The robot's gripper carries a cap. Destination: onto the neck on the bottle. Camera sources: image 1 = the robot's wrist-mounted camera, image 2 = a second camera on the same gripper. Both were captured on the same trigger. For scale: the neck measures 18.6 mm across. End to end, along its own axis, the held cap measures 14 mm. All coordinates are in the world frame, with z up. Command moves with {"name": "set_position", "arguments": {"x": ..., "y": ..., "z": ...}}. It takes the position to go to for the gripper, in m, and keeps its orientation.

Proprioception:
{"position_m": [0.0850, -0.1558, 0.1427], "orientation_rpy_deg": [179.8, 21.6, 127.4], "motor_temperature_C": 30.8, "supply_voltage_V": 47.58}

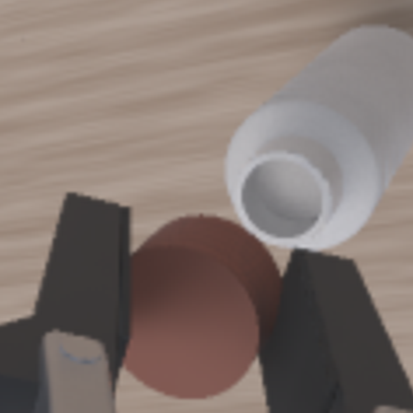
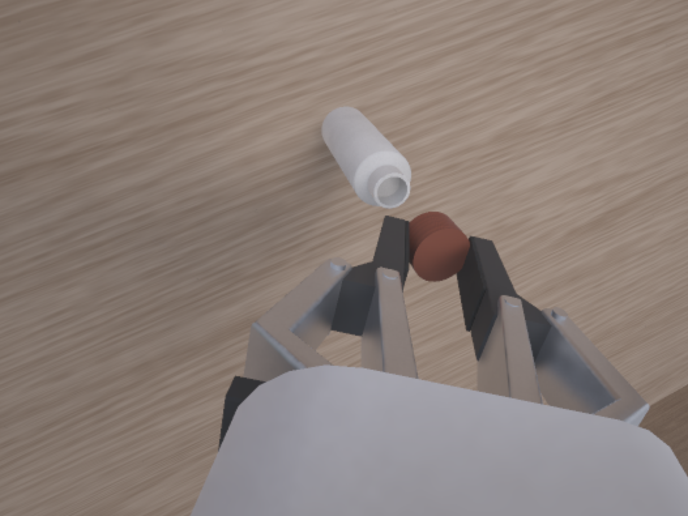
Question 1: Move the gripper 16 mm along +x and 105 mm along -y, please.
{"name": "set_position", "arguments": {"x": 0.1010, "y": -0.2608, "z": 0.1427}}
